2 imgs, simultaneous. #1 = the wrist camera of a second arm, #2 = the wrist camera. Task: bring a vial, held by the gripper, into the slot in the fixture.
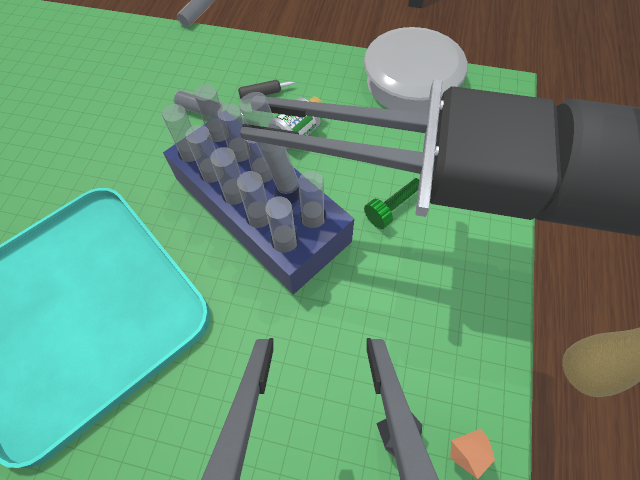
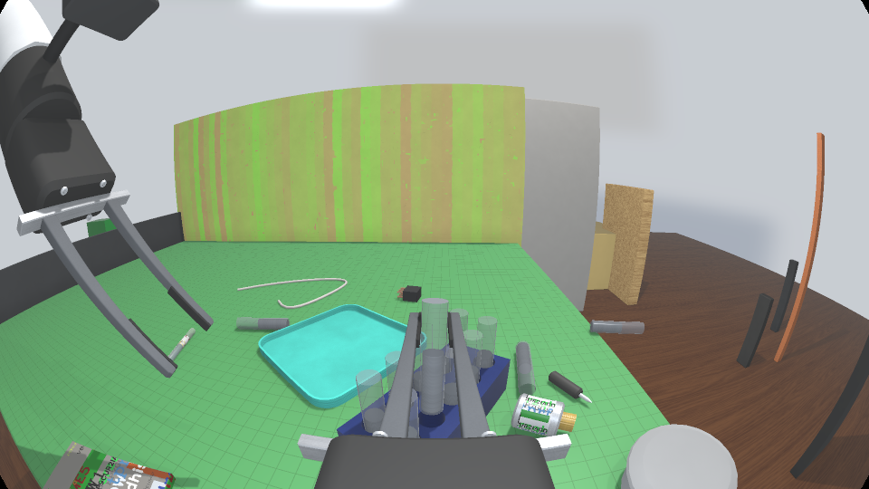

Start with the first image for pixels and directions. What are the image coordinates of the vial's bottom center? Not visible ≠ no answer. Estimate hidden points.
(288, 185)
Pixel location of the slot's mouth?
(287, 193)
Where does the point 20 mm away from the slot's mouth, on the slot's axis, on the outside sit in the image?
(284, 177)
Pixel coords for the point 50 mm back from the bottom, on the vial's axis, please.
(267, 137)
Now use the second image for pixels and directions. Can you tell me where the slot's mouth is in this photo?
(431, 417)
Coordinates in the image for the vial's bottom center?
(431, 409)
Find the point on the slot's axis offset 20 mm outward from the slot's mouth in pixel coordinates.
(431, 398)
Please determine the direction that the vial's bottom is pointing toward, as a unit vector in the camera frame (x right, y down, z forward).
[-0.04, 1.00, 0.04]
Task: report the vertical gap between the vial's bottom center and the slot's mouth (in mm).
10.7 mm
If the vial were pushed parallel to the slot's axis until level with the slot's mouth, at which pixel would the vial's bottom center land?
(431, 419)
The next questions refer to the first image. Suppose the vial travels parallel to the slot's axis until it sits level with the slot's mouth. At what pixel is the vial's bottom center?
(289, 193)
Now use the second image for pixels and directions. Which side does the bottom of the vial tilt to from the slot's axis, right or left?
left
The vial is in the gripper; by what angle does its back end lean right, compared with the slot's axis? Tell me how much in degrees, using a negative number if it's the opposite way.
2
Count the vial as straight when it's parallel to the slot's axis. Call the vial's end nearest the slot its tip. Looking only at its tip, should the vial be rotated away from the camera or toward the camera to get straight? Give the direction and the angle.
Away from the camera, 12°
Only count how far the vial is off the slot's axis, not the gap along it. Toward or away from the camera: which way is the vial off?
Toward the camera
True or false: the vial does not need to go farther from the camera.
False
